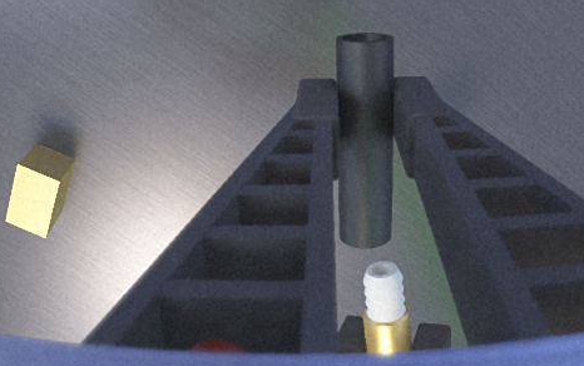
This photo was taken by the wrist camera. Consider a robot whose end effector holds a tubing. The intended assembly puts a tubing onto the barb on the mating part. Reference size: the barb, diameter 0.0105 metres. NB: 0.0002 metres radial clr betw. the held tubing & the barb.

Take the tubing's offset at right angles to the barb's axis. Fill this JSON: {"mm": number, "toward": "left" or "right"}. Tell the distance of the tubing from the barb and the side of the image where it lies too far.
{"mm": 3.4, "toward": "left"}

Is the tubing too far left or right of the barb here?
left

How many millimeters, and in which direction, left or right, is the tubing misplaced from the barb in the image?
3.4 mm, left

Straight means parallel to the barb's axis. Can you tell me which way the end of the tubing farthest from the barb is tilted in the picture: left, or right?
Right

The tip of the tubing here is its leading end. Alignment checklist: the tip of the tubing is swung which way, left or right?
left

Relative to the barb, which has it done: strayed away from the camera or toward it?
away
